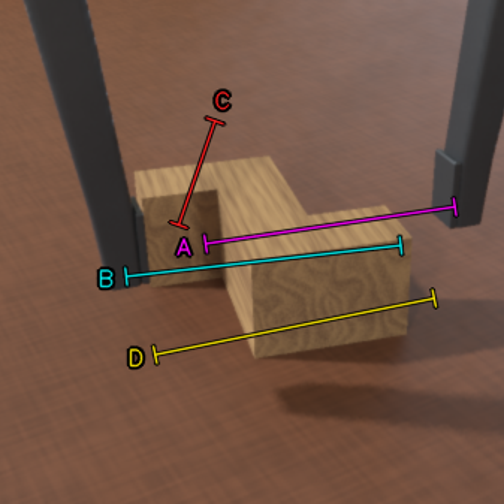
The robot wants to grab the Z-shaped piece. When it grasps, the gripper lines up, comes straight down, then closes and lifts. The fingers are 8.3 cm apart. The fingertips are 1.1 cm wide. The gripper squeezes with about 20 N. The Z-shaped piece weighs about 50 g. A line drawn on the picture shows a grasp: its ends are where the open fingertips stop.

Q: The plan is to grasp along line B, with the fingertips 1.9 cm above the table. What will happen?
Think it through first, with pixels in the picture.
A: Open fingertips: (126, 276) and (400, 245)
Way in: clear.
The fingers overlap it by 1.3 cm from their tips.
Width at the pads: 4.5 cm
Once gripped, the pads press on it head-on.
Weight: about 50 g
Center of mass: (262, 248), 1.9 cm horizontally from the middle of where it's gripped
The pads can hold that.
Answer: It's held firmly, and lifts cleanly.
